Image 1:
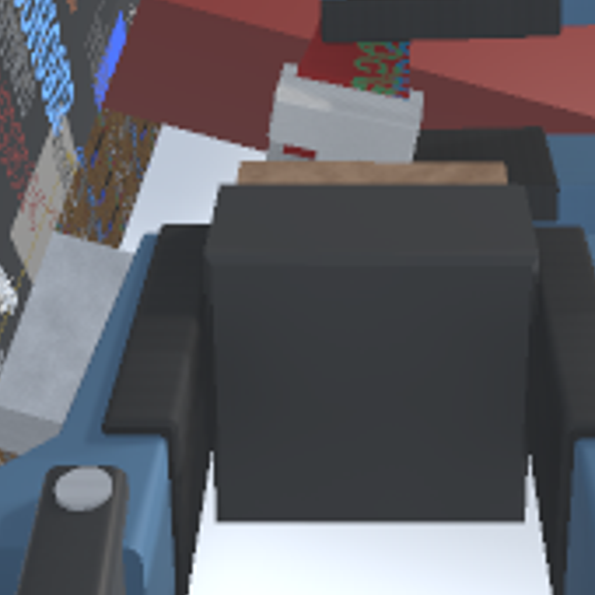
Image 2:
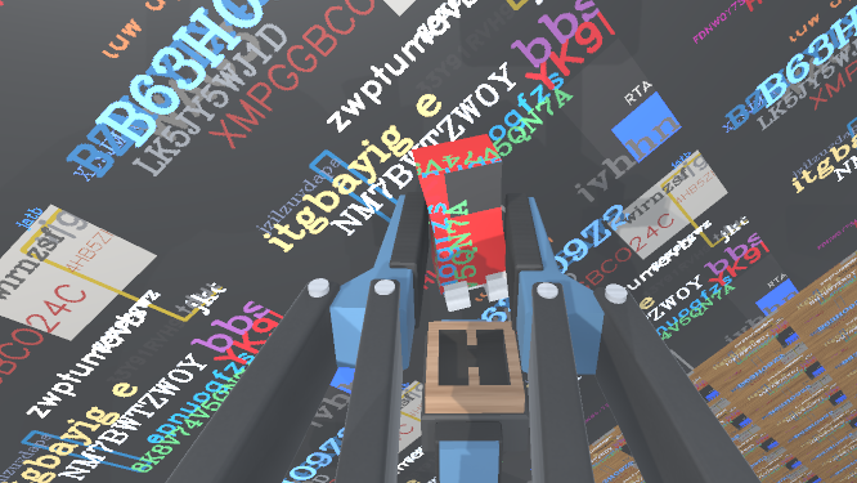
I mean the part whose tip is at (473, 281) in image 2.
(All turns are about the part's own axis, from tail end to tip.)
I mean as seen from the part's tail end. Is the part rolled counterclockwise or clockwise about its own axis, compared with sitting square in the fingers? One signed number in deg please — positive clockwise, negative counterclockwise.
-13
